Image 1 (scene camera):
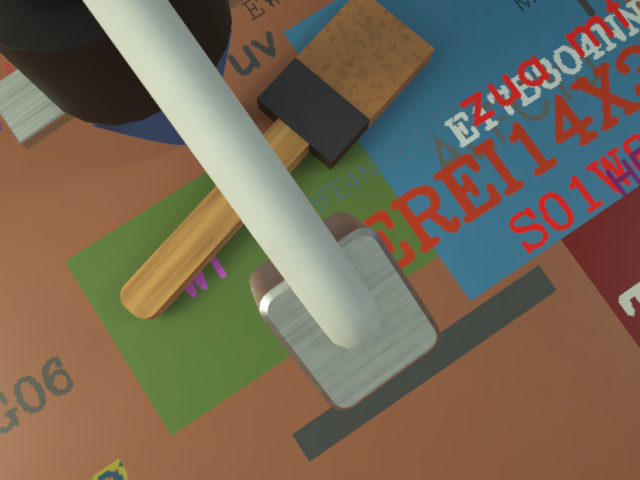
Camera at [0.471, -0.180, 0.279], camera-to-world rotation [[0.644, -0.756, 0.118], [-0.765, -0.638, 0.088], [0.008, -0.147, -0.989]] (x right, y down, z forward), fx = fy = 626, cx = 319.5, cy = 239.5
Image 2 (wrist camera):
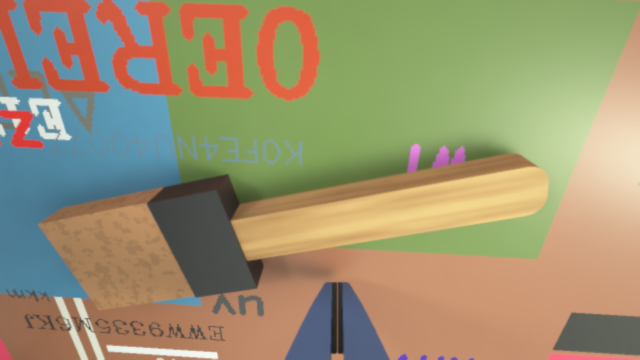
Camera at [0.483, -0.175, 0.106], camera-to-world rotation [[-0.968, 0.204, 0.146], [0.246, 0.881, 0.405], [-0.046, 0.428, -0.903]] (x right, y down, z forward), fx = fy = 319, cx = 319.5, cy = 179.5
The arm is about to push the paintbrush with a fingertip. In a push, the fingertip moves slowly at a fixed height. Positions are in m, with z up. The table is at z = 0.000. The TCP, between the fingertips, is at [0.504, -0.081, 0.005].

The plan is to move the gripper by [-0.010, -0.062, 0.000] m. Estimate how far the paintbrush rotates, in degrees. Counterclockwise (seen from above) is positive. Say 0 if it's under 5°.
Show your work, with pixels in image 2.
The push goes from [337, 284] to [322, 139].
In image 2, it goes mostly up.
The center of mass is at [243, 232].
The push's line passes right of the center of mass.
Pushing up, right of the center of mass, turns it counterclockwise.
Answer: 27
